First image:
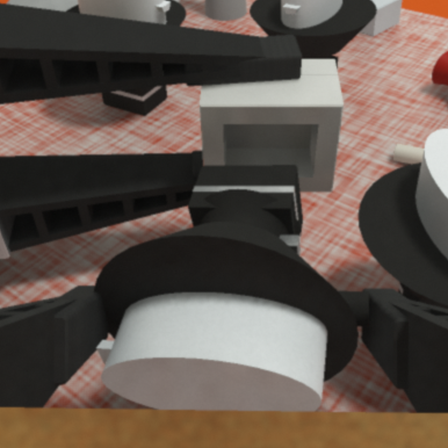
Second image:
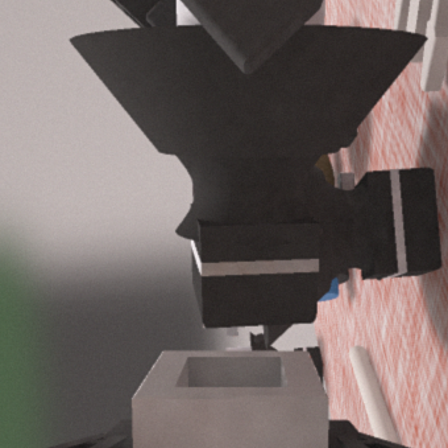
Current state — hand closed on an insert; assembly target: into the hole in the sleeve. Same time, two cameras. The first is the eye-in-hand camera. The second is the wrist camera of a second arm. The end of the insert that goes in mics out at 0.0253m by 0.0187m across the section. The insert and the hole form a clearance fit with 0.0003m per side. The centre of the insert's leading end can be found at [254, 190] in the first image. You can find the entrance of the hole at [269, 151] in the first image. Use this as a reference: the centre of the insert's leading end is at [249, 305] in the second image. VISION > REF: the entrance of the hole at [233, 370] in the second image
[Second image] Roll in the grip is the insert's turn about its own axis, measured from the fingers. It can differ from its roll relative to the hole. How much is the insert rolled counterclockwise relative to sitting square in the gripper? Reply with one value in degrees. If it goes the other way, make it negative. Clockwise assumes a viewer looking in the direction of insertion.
+8

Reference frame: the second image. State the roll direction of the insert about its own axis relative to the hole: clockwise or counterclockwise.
Counterclockwise

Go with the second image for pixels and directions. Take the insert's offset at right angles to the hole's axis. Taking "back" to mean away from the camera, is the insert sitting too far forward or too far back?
too far forward

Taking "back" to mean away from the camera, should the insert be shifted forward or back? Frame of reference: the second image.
back

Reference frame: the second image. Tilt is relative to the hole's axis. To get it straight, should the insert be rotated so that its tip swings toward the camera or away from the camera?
Toward the camera

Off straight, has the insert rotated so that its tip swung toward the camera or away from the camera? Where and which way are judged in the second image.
Away from the camera

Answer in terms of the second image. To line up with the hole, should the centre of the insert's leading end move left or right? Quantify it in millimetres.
Left, 3 mm

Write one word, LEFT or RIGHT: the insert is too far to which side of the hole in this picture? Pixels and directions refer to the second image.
RIGHT
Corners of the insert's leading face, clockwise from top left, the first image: [205, 165], [295, 165], [301, 215], [216, 213]
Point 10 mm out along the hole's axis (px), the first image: [270, 175]
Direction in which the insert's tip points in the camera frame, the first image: [0.18, -0.66, 0.73]
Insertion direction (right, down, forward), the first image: [0.02, -0.67, 0.74]
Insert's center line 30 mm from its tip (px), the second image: [248, 132]
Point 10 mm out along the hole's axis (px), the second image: [233, 317]
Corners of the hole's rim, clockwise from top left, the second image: [188, 356], [281, 356], [288, 387], [174, 387]
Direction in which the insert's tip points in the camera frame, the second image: [0.00, 0.96, 0.28]
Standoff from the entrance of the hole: 13 mm
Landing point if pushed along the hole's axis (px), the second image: [249, 375]
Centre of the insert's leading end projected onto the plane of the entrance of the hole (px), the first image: [253, 160]
